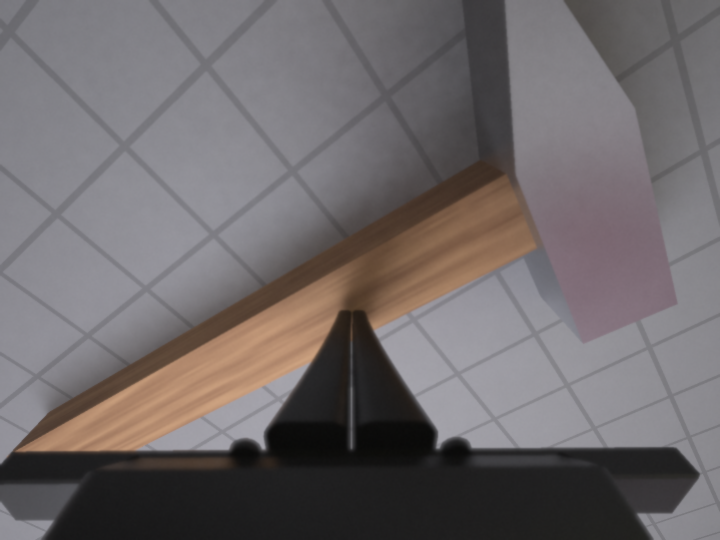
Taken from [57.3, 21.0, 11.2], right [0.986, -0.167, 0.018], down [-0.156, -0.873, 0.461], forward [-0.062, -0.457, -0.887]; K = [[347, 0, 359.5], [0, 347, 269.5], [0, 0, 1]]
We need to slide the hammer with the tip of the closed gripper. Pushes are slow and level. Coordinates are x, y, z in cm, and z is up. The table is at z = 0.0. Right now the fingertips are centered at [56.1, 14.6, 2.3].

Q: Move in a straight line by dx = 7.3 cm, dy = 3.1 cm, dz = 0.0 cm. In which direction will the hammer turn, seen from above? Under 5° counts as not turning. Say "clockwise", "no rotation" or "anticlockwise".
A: no rotation

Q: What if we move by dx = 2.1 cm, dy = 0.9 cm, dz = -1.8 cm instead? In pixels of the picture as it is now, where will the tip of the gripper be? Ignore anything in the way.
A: [407, 261]
